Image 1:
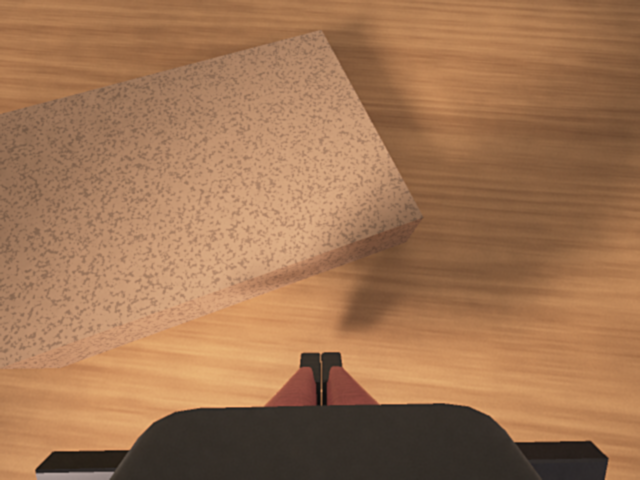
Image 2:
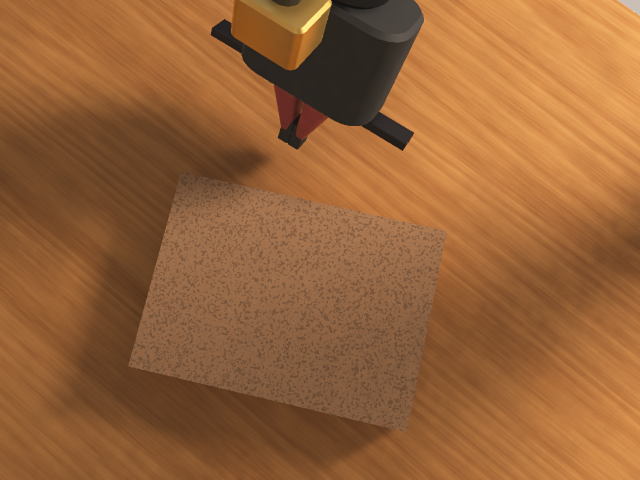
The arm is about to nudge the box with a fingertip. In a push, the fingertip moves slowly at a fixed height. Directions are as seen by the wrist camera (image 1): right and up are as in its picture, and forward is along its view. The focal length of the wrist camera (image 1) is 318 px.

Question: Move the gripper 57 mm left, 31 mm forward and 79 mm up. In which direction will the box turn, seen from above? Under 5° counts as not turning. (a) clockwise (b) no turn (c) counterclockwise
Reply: b
